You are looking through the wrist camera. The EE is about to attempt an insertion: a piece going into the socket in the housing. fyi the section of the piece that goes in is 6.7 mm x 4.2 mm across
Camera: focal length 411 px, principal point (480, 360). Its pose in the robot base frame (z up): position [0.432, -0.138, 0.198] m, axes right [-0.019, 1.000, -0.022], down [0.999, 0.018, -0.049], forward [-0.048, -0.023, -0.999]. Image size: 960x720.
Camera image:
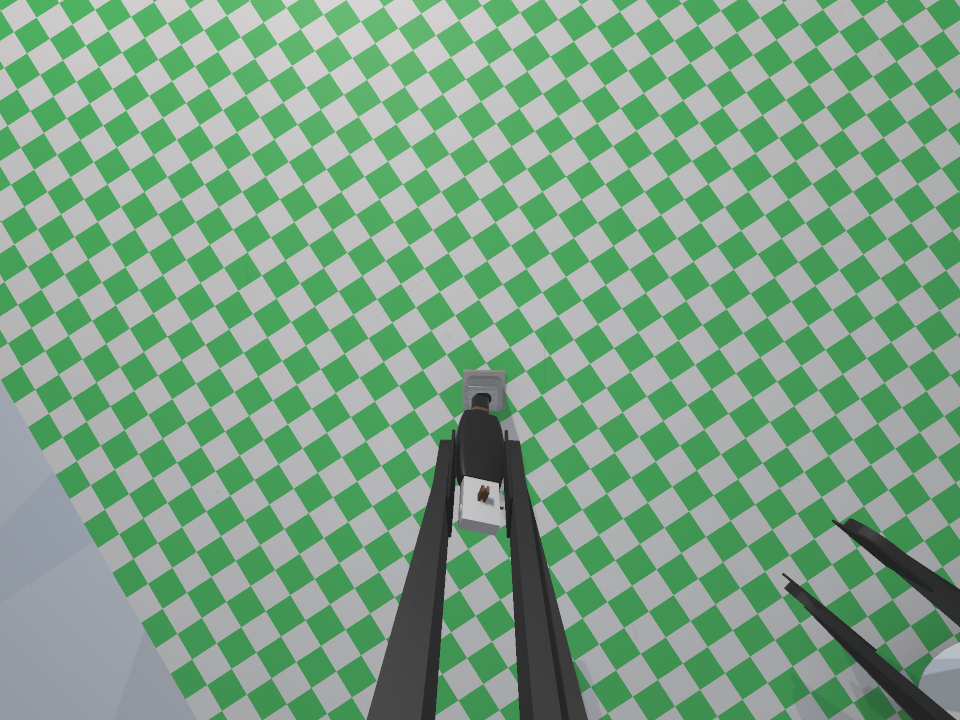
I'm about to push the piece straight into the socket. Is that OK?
No. Swing the piece's back end 29° up in the image, pivoting on its tip. Roll it 16° counterclockwise, as seen from its back end. Move the piece 0.8 mm right and 0.9 mm down in the image. Then push it straight in.

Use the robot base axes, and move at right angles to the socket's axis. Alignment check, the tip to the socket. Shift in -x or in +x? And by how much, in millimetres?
+x, 0.8 mm

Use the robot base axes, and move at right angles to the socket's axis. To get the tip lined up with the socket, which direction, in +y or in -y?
+y

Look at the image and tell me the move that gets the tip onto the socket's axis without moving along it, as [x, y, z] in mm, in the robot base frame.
[0.8, 0.9, -0.1]

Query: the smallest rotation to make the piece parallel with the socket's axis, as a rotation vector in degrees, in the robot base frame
[1, -29, 0]

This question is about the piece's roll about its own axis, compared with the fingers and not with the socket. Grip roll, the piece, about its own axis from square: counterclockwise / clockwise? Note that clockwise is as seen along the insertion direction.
clockwise

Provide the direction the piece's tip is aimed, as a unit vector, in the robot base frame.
[-0.56, -0.02, -0.83]

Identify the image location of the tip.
(480, 399)

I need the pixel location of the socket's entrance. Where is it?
(482, 398)

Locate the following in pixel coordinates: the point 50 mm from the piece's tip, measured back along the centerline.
(479, 508)

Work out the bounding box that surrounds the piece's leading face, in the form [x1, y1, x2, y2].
[471, 394, 488, 405]

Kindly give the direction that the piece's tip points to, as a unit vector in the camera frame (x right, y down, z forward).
[0.01, -0.52, 0.85]

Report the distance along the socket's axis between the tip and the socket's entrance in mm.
Unclear when looking along the axis: about 0 to 17 mm. A look from the side would help.

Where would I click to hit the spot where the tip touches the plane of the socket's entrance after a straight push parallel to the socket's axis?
(480, 396)

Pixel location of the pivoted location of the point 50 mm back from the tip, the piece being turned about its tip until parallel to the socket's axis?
(475, 425)

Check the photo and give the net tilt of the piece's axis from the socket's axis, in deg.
29°

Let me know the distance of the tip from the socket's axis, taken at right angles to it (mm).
1.2 mm
